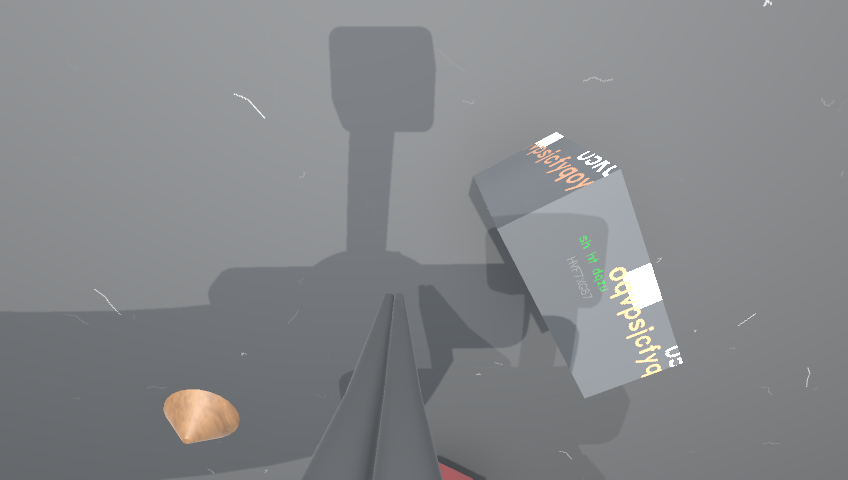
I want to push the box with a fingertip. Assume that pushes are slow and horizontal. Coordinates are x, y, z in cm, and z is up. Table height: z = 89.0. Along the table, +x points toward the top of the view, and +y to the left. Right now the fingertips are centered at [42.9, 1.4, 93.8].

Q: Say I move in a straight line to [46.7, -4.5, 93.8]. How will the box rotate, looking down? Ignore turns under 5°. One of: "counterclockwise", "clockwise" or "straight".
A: clockwise

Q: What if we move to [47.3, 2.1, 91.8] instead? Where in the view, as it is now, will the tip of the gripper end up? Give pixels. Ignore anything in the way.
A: [375, 174]

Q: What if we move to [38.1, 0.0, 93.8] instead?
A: [432, 396]

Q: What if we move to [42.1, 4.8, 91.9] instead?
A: [318, 294]
